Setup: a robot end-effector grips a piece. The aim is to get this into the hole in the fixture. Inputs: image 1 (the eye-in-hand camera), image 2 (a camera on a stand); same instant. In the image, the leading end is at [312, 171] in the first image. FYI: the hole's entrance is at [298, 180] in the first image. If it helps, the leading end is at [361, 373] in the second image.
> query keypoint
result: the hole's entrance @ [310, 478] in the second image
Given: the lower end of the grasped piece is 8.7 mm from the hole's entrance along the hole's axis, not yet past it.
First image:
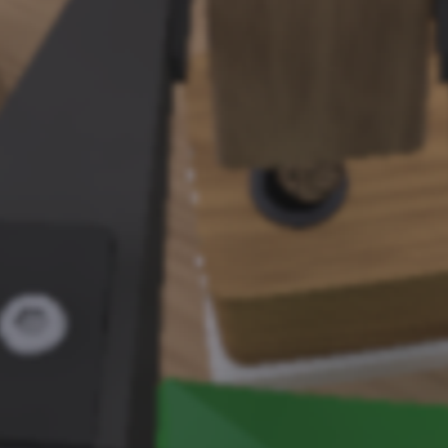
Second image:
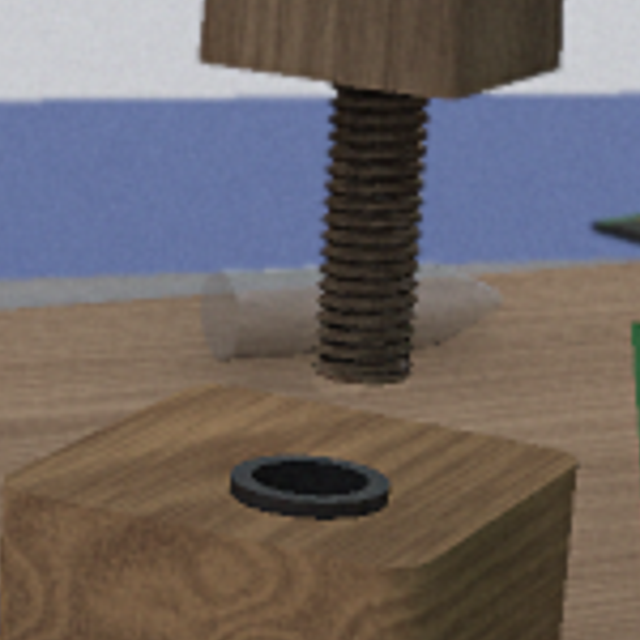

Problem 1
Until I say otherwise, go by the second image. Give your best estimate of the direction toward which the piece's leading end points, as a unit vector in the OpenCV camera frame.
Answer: [-0.07, 0.95, 0.31]
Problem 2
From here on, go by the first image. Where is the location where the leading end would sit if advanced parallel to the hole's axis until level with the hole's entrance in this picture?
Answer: [313, 200]
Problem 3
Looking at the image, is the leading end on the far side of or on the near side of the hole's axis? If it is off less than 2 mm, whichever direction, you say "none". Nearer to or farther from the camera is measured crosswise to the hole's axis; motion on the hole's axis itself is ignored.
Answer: Near side
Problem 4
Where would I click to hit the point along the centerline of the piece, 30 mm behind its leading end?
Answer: [311, 43]
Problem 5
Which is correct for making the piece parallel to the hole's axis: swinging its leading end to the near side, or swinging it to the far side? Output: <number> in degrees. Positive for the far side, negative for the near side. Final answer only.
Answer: 1
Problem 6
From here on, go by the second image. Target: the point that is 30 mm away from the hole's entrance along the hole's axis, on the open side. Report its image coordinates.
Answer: [337, 98]
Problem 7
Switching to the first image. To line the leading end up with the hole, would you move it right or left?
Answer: Left
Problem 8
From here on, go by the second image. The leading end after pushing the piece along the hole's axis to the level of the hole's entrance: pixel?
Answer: [353, 480]
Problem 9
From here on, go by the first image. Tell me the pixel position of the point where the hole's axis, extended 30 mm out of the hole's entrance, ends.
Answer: [290, 66]
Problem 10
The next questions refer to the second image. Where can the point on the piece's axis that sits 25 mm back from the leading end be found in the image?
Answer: [383, 51]
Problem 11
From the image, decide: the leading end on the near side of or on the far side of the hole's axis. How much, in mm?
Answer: Far side, 0.3 mm
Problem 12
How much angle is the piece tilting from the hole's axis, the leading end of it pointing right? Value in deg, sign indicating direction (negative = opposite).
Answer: 0
